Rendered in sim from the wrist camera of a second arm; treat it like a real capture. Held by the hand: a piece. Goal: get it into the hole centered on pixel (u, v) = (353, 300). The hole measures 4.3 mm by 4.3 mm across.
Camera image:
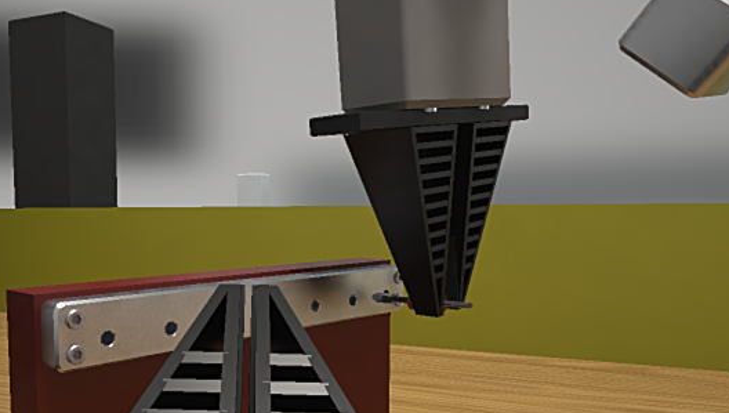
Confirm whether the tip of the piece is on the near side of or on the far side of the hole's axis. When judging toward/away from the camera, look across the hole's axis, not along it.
Far side
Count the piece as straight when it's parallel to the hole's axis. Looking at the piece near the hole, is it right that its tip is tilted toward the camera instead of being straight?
Yes
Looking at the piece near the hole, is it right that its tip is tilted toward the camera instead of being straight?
Yes
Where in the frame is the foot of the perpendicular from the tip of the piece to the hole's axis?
(357, 300)
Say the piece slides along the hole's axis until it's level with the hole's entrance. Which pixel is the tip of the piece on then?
(368, 296)
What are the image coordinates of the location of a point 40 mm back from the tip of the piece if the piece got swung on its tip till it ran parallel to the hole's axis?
(462, 306)
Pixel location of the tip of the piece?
(373, 296)
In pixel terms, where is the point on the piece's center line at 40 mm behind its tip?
(468, 305)
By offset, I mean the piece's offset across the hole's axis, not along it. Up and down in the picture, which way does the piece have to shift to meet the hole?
Down
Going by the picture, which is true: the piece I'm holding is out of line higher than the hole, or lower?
higher
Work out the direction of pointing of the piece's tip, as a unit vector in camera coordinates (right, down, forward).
[-0.76, -0.05, 0.64]
